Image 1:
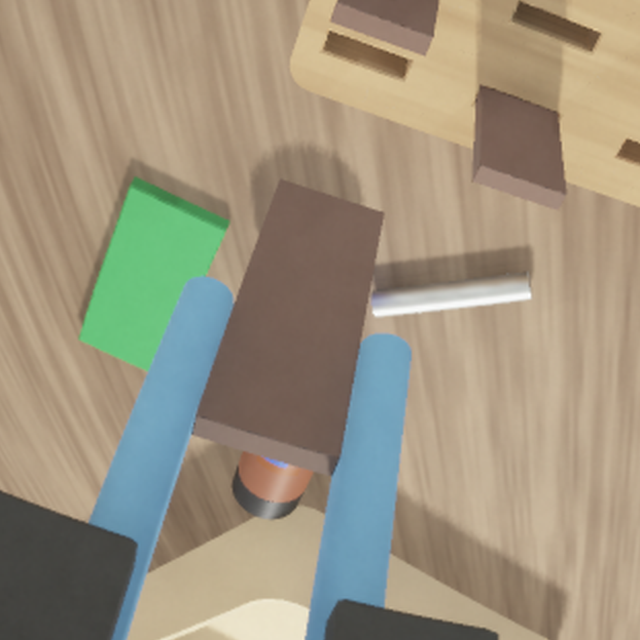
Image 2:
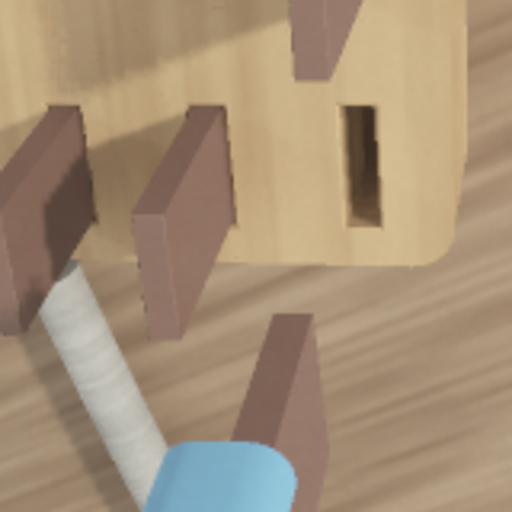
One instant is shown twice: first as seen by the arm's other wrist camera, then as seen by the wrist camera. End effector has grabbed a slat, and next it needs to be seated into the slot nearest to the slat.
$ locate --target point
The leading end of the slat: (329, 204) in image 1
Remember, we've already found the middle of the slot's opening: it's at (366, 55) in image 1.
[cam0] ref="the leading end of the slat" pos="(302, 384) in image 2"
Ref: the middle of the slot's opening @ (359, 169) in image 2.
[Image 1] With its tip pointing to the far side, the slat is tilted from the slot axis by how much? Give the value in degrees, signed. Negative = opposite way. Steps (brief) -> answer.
If it were straight, the slat would be seen about 36° from end-on
It's seen about 36° from end-on
Its back end leans 36 - 36 = 0°
So: 0

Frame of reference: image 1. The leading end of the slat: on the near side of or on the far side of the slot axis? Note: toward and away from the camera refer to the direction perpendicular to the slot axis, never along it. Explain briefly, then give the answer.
Image 1: tip at (329, 204), slot at (366, 55)
Image 2: tip at (302, 384), slot at (359, 169)
Let g be the gap along the axis, d the offset away from image 1's camera, and s the offset to the right in image 1
s ≈ 1.3 mm
In image 1 it looks 26.7 mm out along the axis: 0.45 g + 0.9 d - 0.01 s = 26.7
In image 2 it looks 24.8 mm out along the axis: 0.46 g - 0.32 d - 0.83 s = 24.8
Solving: g = 57.1 mm, d = 1.2 mm
So: far side

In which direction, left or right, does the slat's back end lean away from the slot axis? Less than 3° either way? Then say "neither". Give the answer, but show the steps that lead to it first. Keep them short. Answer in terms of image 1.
Tip at (329, 204)
50 mm back along its center line: (271, 418)
If it were straight, that would be at (271, 418)
The difference has a component of 0.0 px right
At about 7.63 px/mm, that's 0.0 / 7.63 = 0.0 mm
Its back end leans asin(0.0 / 50) = 0° that way
So: neither

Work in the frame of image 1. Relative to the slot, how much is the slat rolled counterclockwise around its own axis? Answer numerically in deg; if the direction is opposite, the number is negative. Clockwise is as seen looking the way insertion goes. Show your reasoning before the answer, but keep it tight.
Across its tip, its midline runs from (277, 188) to (381, 221)
Matched to the slot, that would run from (277, 187) to (380, 222)
So it's rolled about 1° counterclockwise
So: 1
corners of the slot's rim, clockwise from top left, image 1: (329, 31), (411, 60), (403, 79), (322, 50)
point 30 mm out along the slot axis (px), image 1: (346, 119)
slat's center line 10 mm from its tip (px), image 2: (287, 437)
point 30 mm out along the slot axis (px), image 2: (329, 271)
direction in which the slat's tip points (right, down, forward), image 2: [0.01, -0.48, 0.88]
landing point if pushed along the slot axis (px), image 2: (367, 161)
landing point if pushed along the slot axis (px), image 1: (370, 61)
